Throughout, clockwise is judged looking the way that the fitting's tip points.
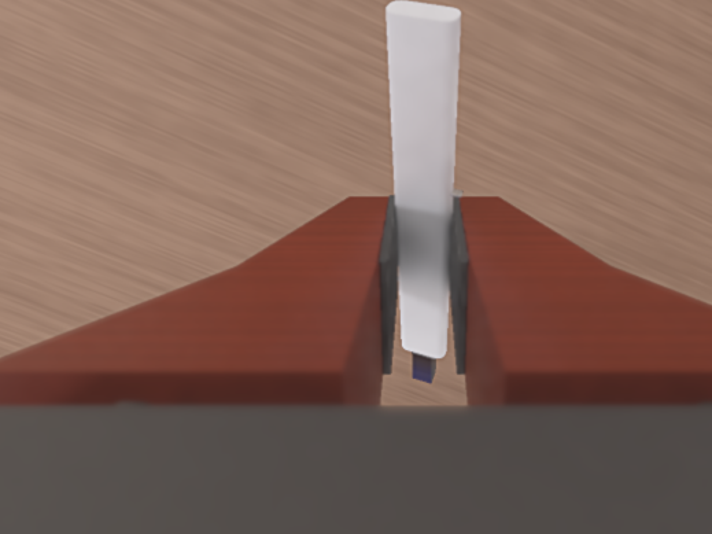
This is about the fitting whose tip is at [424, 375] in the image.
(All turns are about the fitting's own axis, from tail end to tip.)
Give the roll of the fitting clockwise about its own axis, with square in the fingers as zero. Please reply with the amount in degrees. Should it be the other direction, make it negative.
19

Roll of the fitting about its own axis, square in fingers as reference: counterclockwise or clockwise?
Clockwise

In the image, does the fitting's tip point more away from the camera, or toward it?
Away
